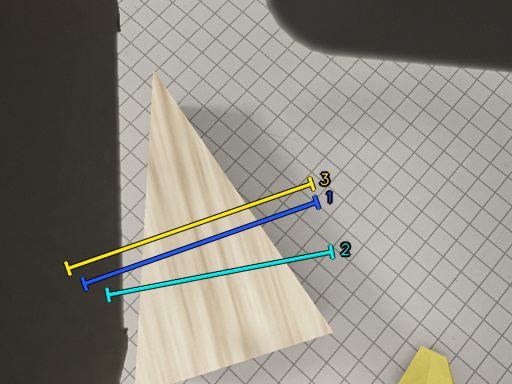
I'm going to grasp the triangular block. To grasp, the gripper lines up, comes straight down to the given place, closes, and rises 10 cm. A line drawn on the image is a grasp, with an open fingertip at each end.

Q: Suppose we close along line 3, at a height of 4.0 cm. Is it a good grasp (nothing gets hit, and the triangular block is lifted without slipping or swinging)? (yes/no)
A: no
